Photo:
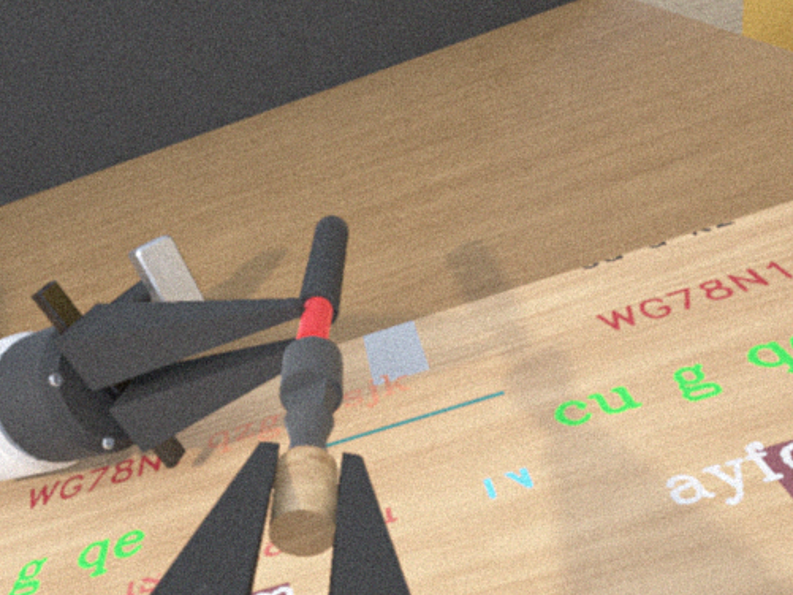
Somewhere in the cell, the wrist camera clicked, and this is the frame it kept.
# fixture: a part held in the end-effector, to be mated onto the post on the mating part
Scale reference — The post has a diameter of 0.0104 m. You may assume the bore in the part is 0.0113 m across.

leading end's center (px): (313, 360)
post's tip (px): (311, 344)
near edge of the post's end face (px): (314, 331)
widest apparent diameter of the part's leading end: 60 px
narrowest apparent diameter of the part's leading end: 50 px
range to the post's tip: 23.2 cm
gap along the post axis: 12.7 mm
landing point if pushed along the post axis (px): (316, 341)
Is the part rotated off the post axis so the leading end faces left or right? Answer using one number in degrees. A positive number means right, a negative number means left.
-3
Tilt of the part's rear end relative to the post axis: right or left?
right
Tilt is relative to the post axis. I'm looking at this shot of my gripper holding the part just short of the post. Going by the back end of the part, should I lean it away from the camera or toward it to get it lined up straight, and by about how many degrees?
Toward the camera, 3°
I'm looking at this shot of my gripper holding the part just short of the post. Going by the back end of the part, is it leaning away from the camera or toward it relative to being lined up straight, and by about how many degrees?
Away from the camera, 3°
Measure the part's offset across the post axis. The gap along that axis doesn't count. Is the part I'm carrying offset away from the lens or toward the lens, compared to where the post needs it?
It's offset toward the lens.
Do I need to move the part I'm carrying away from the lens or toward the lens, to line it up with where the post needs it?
I need to move it away from the lens.
